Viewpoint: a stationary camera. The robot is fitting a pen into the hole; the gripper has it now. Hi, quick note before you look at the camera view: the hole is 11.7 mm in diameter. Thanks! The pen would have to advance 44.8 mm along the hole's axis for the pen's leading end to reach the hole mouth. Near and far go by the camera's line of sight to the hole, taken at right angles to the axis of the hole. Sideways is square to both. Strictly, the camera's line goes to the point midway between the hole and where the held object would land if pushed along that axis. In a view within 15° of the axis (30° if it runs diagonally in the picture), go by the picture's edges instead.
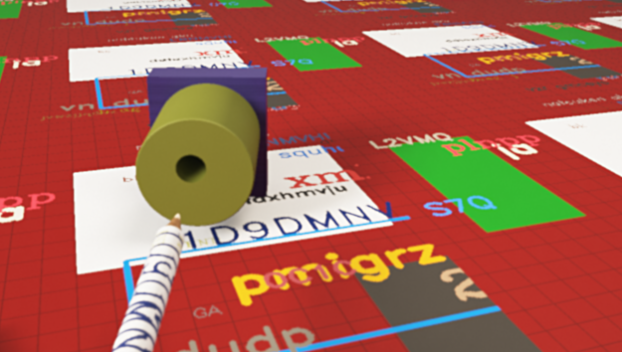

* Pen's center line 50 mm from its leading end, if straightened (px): (147, 308)
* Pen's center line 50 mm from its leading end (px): (147, 308)
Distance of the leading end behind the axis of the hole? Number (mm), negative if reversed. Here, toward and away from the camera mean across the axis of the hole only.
-4
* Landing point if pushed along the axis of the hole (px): (196, 159)
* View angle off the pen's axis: 29 degrees
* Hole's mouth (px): (190, 168)
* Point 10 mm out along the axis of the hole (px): (187, 179)
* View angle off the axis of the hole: 25 degrees
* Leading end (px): (178, 215)
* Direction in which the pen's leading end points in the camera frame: [-0.04, -0.35, 0.94]
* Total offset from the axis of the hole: 4 mm
